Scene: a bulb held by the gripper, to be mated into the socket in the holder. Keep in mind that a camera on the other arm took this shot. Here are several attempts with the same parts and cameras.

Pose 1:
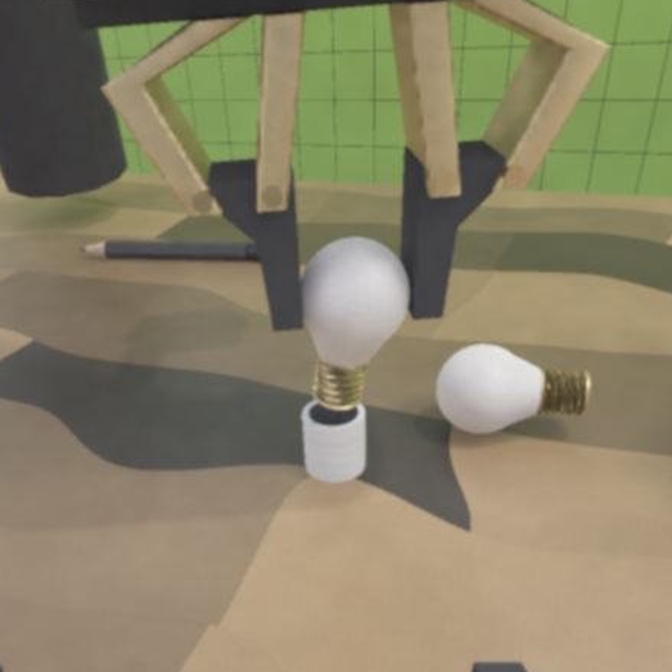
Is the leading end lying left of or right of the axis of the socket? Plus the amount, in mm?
Right, 1.1 mm
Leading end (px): [336, 397]

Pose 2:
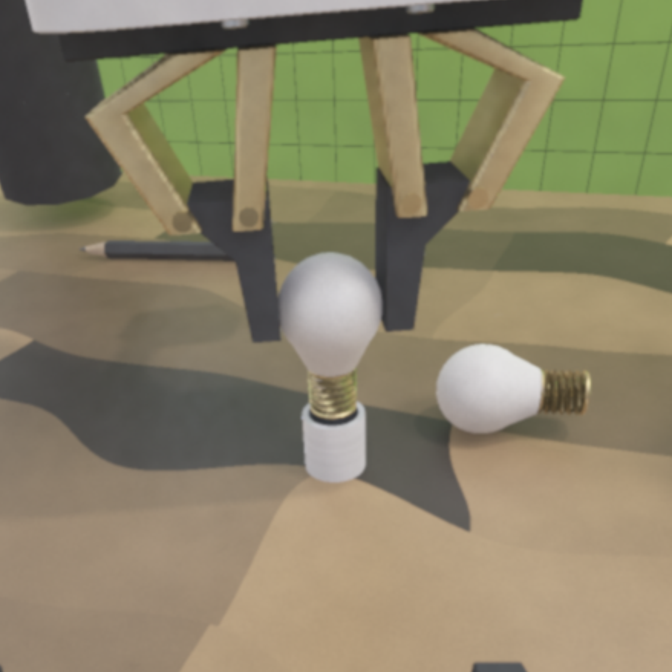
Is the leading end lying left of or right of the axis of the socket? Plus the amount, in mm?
0.0 mm
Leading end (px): [333, 407]

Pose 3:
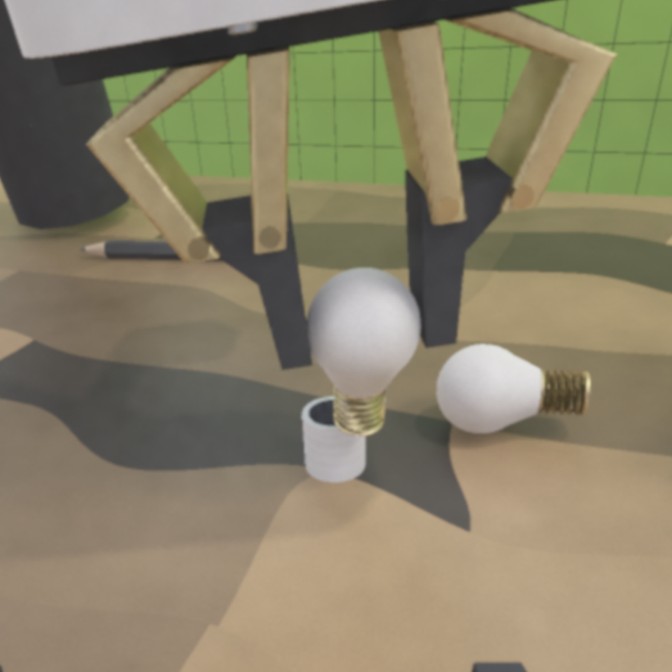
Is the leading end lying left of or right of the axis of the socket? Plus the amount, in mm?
Right, 7.2 mm
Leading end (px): [358, 420]

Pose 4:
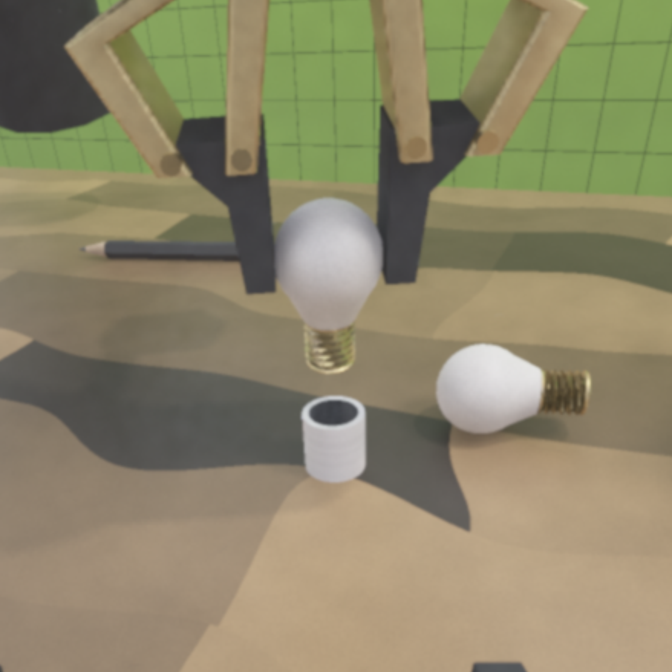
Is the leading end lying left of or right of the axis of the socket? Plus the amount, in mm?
Left, 0.3 mm
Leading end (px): [330, 361]

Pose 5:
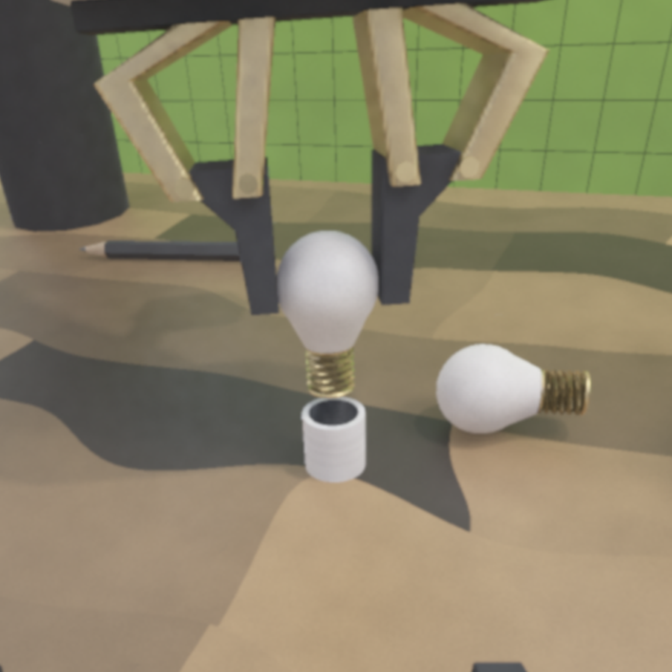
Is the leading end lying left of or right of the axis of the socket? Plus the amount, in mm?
Left, 0.4 mm
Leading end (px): [331, 389]
